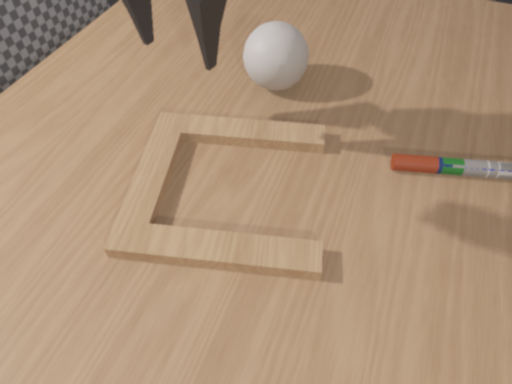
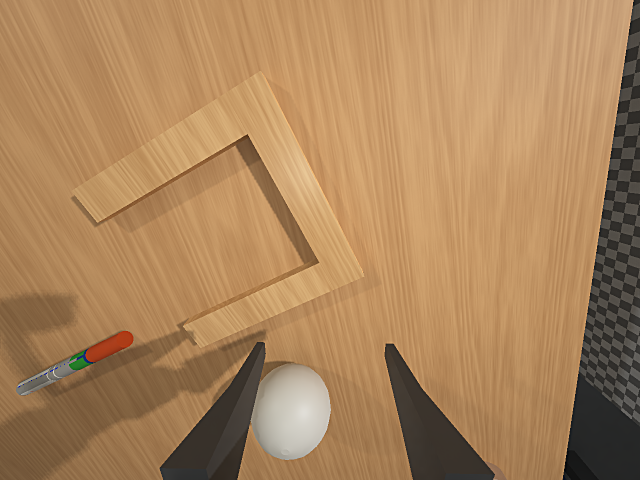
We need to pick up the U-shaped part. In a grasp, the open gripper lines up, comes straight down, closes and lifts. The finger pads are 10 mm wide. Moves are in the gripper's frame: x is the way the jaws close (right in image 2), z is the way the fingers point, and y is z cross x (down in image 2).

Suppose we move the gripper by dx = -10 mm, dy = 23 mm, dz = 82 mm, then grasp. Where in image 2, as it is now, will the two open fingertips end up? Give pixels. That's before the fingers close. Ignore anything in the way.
[276, 302] and [350, 302]

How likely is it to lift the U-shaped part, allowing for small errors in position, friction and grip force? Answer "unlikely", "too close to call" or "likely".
unlikely

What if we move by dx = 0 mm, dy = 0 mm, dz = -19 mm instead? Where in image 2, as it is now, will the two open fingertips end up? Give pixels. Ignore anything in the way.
[256, 376] and [394, 377]

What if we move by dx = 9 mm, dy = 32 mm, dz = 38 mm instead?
[291, 344] and [381, 345]
